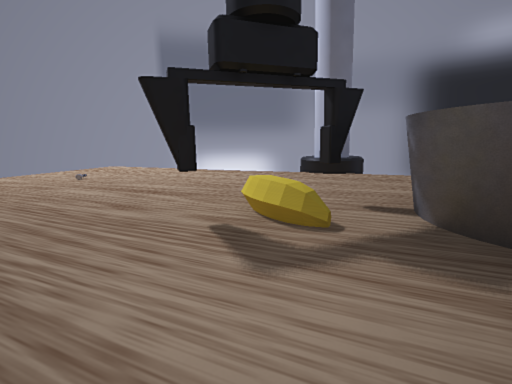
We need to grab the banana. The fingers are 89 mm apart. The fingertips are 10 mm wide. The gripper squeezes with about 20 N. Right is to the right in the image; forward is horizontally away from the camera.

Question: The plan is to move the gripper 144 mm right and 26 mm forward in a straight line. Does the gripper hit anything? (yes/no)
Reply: yes
